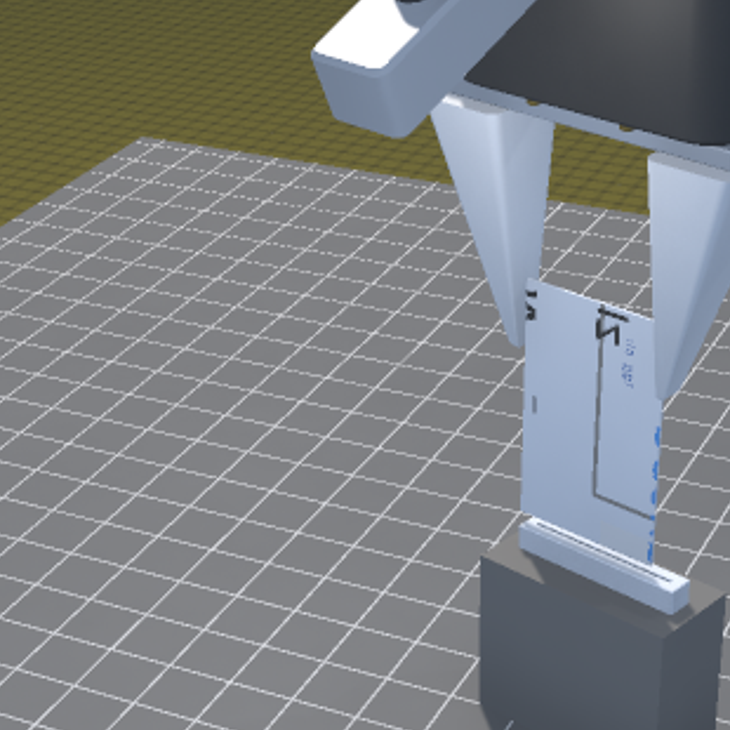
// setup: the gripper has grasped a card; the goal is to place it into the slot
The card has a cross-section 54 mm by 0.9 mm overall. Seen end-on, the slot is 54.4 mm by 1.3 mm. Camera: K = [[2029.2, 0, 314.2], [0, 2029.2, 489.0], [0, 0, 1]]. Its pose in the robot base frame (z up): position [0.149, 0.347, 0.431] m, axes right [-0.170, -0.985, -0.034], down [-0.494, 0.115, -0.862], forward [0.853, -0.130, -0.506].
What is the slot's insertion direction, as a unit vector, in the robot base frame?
[0.00, 0.00, -1.00]
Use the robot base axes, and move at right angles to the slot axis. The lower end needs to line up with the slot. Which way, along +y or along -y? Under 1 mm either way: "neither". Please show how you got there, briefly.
Move right ≈ 6.0 mm, along [-0.31, -0.95, 0.00]
Move to the far side ≈ -3.1 mm, along [0.95, -0.31, 0.00]
y: 6.0 × -0.95 + -3.1 × -0.31 = -4.7 mm
Answer: -y
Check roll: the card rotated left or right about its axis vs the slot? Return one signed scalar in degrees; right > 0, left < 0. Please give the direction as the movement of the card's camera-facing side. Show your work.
Across its lower end, its midline runs from (524, 511) to (648, 565)
Matched to the slot, that would run from (524, 511) to (648, 565)
So it's rolled about 0°
Answer: 0
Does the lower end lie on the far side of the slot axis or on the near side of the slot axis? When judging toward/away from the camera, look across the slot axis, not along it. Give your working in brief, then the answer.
Lower end at (584, 537), slot at (602, 551)
Gap along the axis ≈ 3.0 mm
Pushed straight in, it lands at (584, 545)
Its miss has a component of 5.0 px to the far side
Scale that way ≈ 1.6 px/mm
Offset = 5.0 / 1.6 = 3.1 mm
Answer: Far side
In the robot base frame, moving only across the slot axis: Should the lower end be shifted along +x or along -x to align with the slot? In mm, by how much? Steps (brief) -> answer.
Move right ≈ 6.0 mm, along [-0.31, -0.95, 0.00]
Move to the far side ≈ -3.1 mm, along [0.95, -0.31, 0.00]
x: 6.0 × -0.31 + -3.1 × 0.95 = -4.8 mm
Answer: 4.8 mm -x
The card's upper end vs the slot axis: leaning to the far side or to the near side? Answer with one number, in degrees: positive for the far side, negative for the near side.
+1
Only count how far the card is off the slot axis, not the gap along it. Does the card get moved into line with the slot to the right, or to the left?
right
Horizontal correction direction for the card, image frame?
right
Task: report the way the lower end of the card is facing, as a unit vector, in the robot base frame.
[-0.01, 0.01, -1.00]
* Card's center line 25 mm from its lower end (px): (588, 472)
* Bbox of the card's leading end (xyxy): [523, 511, 649, 565]
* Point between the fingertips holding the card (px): (592, 368)
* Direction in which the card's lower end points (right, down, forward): [0.03, 0.87, 0.50]
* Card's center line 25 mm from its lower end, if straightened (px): (587, 472)
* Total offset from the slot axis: 6.7 mm
